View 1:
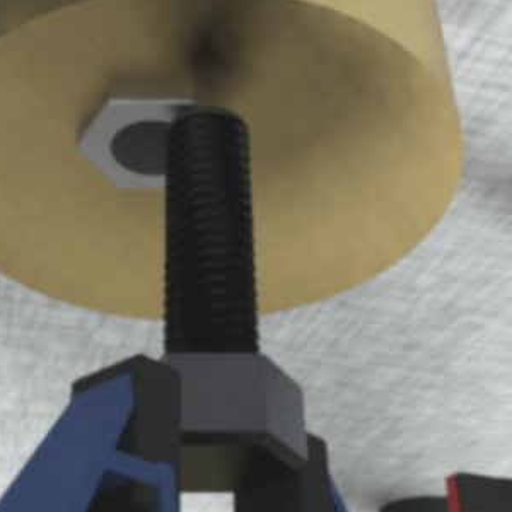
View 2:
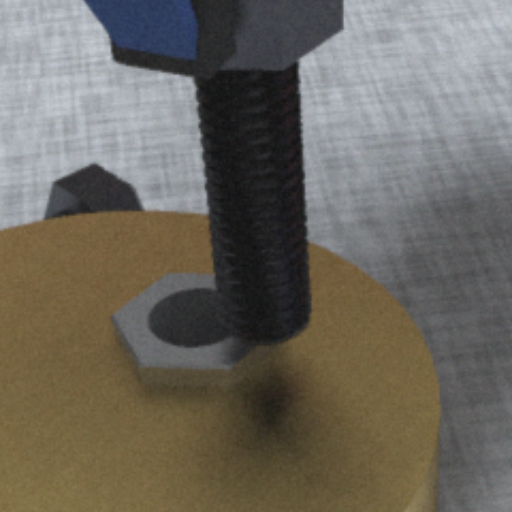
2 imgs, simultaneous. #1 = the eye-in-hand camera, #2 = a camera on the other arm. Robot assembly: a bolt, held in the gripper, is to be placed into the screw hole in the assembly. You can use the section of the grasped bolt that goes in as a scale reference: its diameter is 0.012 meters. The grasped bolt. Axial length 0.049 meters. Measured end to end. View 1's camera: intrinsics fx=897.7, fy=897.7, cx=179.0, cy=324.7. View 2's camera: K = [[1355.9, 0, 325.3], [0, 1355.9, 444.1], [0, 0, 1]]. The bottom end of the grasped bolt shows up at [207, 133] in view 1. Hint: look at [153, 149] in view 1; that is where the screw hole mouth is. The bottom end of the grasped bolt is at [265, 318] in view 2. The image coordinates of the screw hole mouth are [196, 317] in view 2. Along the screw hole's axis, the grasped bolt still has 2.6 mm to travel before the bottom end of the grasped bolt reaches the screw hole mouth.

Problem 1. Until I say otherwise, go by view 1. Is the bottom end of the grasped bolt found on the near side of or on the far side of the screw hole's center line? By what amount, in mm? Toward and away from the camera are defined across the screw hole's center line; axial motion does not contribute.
Near side, 6.6 mm

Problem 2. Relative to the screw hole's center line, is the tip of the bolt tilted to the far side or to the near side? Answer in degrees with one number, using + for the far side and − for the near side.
0

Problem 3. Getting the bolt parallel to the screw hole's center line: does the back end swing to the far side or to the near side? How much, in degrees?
0 degrees
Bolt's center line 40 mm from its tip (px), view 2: [242, 18]
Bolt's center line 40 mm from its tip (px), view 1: [212, 396]
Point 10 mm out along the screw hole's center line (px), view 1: [152, 204]
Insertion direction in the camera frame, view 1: [0.00, -0.88, 0.47]
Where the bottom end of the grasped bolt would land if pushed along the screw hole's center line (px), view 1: [206, 118]
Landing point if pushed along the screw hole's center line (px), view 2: [266, 335]
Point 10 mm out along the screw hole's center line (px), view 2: [189, 253]
